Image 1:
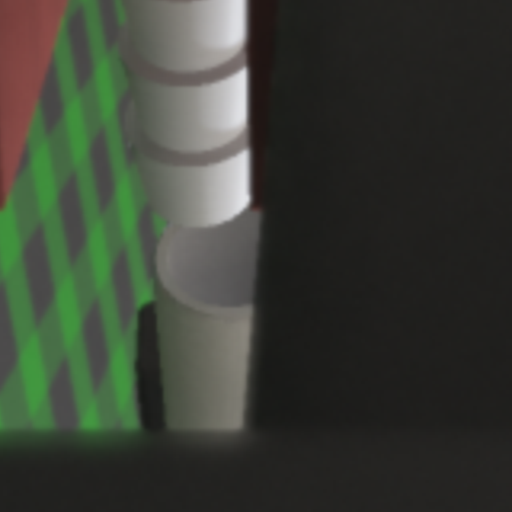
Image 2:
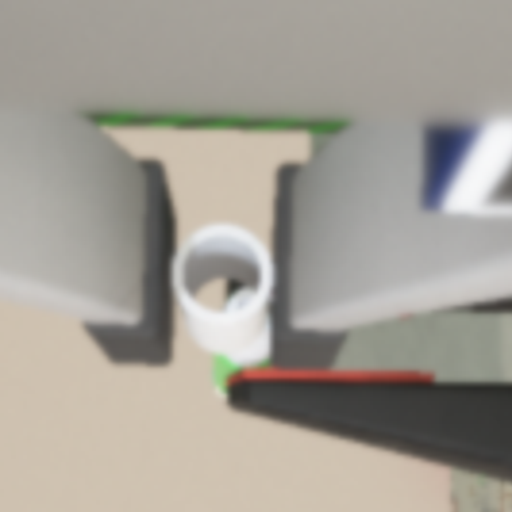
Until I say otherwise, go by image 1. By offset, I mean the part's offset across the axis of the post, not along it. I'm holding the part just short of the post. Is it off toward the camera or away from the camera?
It's off away from the camera.
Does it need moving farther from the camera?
No.
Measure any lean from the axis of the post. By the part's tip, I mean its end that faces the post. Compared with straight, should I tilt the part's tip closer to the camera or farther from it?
Farther from the camera.
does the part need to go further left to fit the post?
yes
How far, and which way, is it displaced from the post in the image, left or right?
2 mm right
